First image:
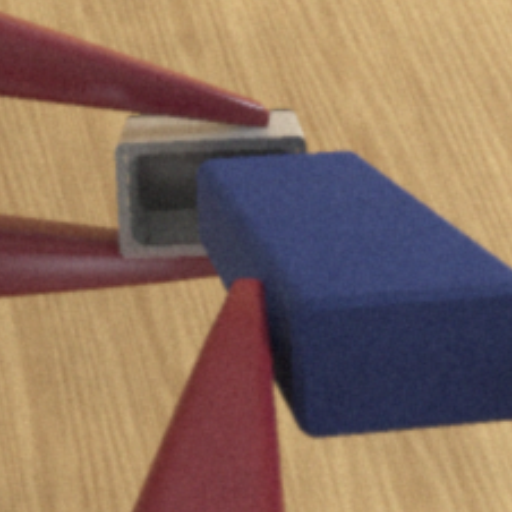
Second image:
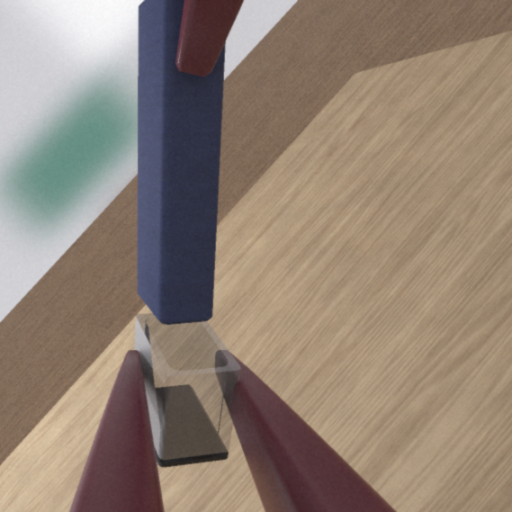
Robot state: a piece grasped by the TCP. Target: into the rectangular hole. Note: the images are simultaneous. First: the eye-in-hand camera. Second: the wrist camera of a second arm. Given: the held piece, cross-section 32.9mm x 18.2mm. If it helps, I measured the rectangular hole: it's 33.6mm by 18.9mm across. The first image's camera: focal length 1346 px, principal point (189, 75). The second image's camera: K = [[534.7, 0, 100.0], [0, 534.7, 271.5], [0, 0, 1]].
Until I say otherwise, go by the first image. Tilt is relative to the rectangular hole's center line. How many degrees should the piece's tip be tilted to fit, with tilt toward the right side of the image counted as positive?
8°
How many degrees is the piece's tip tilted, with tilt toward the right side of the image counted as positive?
-8°
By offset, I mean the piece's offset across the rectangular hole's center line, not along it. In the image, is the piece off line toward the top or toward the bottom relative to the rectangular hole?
Toward the top
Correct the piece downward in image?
Yes
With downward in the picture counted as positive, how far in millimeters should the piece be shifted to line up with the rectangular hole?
+1 mm
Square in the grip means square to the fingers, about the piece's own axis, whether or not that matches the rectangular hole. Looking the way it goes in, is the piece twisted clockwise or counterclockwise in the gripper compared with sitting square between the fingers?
It's twisted counterclockwise in the gripper.
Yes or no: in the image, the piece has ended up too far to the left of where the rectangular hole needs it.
No
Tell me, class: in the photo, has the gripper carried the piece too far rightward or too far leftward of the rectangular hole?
It has carried it too far rightward.
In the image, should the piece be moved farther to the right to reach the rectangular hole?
No
